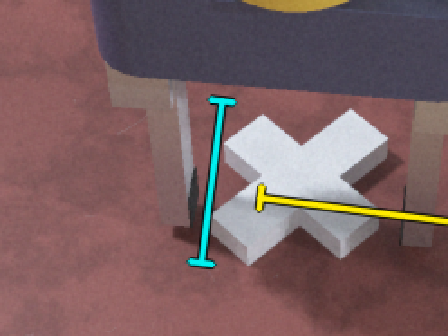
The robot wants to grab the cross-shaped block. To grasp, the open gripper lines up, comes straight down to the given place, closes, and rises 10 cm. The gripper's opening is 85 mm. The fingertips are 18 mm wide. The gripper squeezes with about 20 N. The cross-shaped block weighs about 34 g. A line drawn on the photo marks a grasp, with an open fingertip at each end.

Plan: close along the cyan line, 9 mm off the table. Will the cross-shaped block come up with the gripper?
No
